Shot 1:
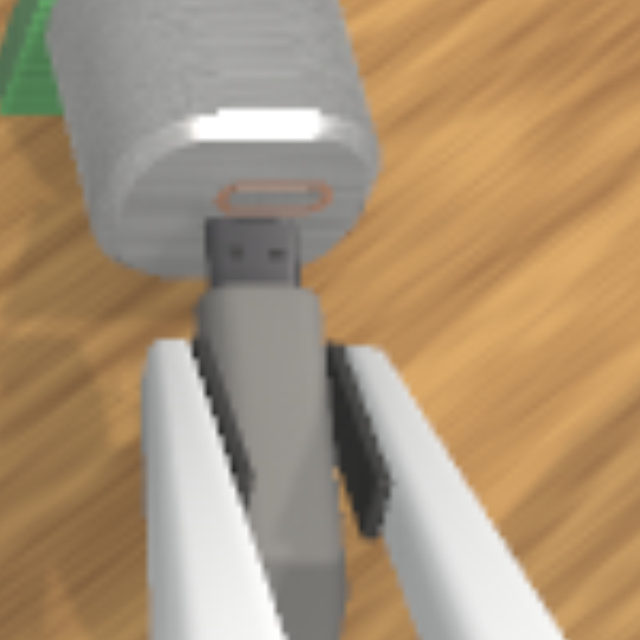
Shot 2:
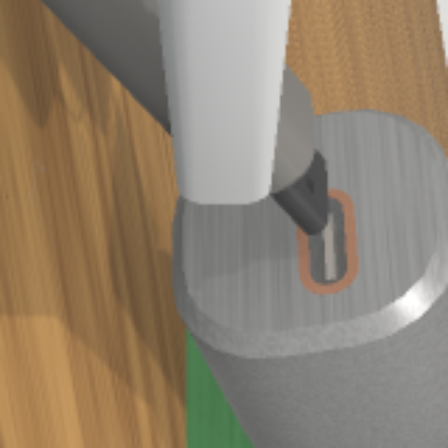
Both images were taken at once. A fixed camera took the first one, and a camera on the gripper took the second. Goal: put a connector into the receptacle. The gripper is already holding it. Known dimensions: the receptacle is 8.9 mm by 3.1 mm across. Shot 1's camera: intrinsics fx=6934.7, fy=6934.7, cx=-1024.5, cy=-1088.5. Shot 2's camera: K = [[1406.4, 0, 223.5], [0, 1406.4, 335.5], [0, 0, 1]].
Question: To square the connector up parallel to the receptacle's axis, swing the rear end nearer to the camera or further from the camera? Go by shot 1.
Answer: Nearer
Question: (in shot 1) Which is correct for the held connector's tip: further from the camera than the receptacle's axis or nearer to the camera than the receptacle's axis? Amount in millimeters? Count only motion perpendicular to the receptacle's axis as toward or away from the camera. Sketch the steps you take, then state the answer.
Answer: Shot 1: tip at (249, 221), receptacle at (274, 197)
Shot 2: tip at (316, 196), receptacle at (326, 240)
Let g be the gap along the axis, d the offset away from shot 1's camera, and s the offset to the right in shot 1
s ≈ -2.7 mm
In shot 1 it looks 1.5 mm out along the axis: 0.83 g + 0.55 d = 1.5
In shot 2 it looks 0.4 mm across the axis (right is positive): -0.99 d + 0.16 s = 0.4
Solving: g = 2.4 mm, d = -0.8 mm
Answer: 0.8 mm nearer
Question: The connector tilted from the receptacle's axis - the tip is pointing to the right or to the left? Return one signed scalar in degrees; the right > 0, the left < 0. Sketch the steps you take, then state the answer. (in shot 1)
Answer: Tip at (249, 221)
30 mm back along its center line: (279, 557)
If it were straight, that would be at (325, 513)
The difference has a component of 55.7 px to the left
At about 11.77 px/mm, that's 55.7 / 11.77 = 4.7 mm
Its rear end leans asin(4.7 / 30) = 9° that way, so its tip points to the right
Answer: 9
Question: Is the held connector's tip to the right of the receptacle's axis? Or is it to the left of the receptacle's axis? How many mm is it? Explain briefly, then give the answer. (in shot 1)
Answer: Tip at (249, 221), receptacle at (274, 197)
Gap along the axis ≈ 2.4 mm
Pushed straight in, it lands at (243, 199)
Its miss has a component of 30.6 px to the left
Scale that way ≈ 11.4 px/mm
Offset = 30.6 / 11.4 = 2.7 mm
Answer: 2.7 mm left
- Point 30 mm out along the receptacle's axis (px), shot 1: (351, 487)
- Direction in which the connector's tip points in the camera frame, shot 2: [0.54, 0.49, 0.68]
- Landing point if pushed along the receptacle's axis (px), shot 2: (322, 214)
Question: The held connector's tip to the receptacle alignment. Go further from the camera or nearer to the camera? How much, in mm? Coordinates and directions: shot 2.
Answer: 2.8 mm nearer
